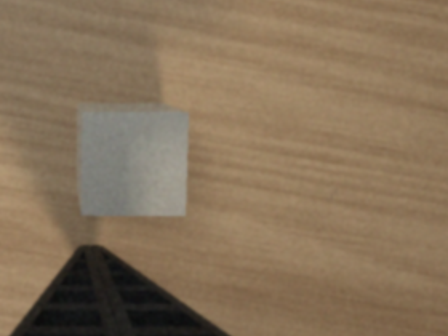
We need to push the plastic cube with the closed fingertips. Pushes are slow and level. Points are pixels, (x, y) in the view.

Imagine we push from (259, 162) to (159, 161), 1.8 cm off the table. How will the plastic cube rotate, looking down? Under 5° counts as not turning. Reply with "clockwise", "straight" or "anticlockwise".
straight

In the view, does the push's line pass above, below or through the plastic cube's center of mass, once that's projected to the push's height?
Through it

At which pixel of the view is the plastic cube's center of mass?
(126, 154)

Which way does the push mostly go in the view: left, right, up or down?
left
